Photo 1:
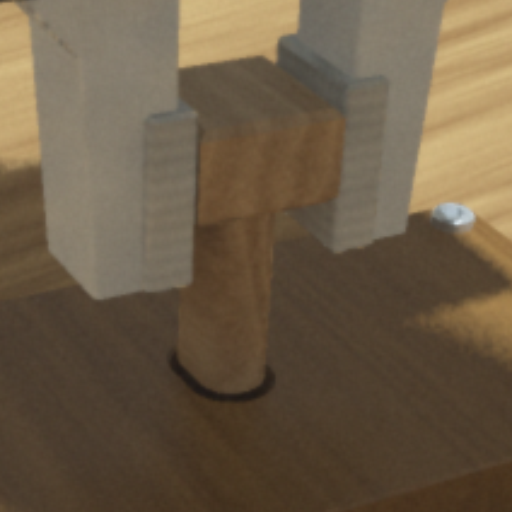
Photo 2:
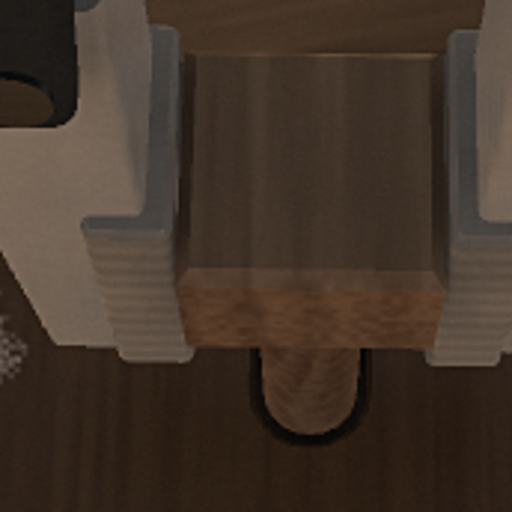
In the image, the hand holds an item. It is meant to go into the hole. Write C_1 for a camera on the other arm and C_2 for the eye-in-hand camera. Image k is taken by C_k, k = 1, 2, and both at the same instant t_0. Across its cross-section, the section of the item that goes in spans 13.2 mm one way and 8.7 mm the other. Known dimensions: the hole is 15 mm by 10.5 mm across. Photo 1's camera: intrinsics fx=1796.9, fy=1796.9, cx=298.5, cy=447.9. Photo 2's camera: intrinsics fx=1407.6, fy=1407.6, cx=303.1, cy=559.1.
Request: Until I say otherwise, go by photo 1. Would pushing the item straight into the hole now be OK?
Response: Yes. It's lined up and straight, so push it straight in.

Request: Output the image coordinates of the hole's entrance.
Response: (220, 368)

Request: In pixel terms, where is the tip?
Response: (220, 366)

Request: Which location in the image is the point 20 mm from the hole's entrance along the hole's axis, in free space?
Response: (228, 225)

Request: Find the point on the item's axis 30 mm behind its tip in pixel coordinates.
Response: (232, 146)

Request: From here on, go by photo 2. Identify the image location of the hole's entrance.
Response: (310, 368)

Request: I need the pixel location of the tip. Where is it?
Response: (310, 369)

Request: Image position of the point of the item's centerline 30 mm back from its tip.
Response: (311, 210)

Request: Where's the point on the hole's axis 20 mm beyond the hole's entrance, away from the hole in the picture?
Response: (312, 271)

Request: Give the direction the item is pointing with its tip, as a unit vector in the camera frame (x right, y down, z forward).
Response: [0.00, 0.26, 0.97]

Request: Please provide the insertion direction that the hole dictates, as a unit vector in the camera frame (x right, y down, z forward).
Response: [0.00, 0.26, 0.97]

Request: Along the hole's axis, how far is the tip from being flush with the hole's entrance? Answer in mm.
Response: 0.2 mm

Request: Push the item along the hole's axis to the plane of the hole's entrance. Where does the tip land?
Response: (310, 370)

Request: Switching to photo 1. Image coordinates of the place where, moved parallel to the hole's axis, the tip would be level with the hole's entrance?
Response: (220, 368)

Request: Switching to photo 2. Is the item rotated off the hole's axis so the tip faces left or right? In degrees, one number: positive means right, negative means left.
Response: 0

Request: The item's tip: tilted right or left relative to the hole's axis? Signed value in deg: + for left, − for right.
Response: 0
